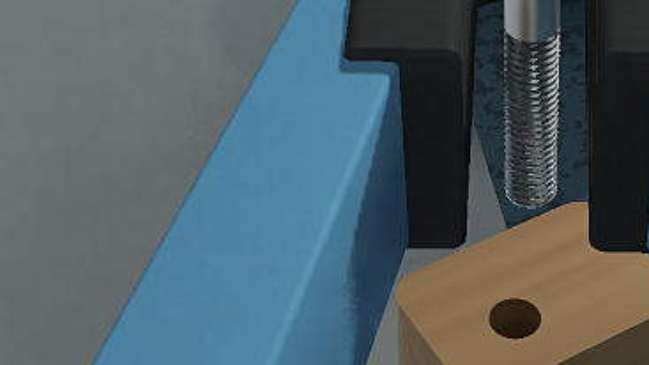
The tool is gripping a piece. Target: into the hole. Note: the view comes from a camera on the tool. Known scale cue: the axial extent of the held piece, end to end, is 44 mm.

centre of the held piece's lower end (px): (531, 191)
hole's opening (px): (514, 318)
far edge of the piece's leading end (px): (531, 173)
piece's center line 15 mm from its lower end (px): (531, 87)
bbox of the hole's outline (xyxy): [488, 298, 541, 338]
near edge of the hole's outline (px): (514, 338)
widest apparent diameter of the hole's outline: 53 px
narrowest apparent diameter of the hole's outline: 40 px
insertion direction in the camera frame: [-0.01, 0.83, 0.55]
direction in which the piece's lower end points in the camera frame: [0.01, 0.84, 0.54]
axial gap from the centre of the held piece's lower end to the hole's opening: 19 mm
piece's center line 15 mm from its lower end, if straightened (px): (533, 89)
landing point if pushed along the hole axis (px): (528, 306)
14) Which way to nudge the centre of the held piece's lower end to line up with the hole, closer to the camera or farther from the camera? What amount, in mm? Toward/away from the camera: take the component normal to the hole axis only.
2 mm closer
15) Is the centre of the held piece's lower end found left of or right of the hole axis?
right
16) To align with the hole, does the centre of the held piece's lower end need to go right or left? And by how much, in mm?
2 mm left
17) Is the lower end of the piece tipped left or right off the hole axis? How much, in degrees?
1° right
